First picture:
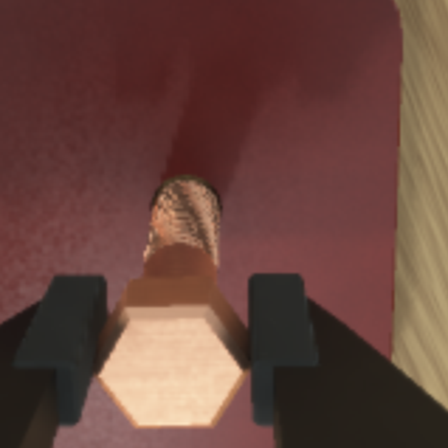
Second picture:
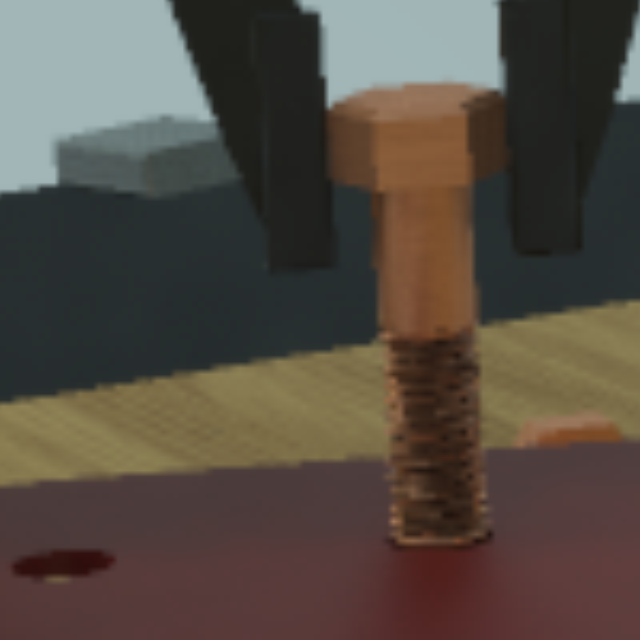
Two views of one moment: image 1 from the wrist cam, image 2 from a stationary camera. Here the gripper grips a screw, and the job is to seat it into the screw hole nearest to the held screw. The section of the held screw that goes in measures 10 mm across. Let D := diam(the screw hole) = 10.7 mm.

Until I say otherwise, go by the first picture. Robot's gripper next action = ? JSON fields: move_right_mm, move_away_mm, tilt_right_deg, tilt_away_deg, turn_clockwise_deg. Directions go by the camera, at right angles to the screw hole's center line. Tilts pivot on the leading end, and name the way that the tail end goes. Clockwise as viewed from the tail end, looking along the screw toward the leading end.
{"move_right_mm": -0.1, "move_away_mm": -0.1, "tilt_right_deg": 0, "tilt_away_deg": 0, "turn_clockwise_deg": 0}
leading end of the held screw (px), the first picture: (186, 209)
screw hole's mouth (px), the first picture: (186, 207)
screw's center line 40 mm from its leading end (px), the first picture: (172, 349)
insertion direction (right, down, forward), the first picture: [0.02, -0.40, 0.92]
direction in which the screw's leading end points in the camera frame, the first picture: [0.02, -0.40, 0.92]
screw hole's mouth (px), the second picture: (440, 537)
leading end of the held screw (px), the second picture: (440, 536)
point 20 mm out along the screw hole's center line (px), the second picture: (429, 344)
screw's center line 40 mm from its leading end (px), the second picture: (417, 144)
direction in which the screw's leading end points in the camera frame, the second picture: [0.08, 0.96, 0.25]
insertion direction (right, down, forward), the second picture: [0.08, 0.96, 0.25]
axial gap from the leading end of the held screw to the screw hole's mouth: 0.1 mm
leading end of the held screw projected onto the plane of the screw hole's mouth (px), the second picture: (440, 538)
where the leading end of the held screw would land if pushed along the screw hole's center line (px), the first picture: (186, 208)
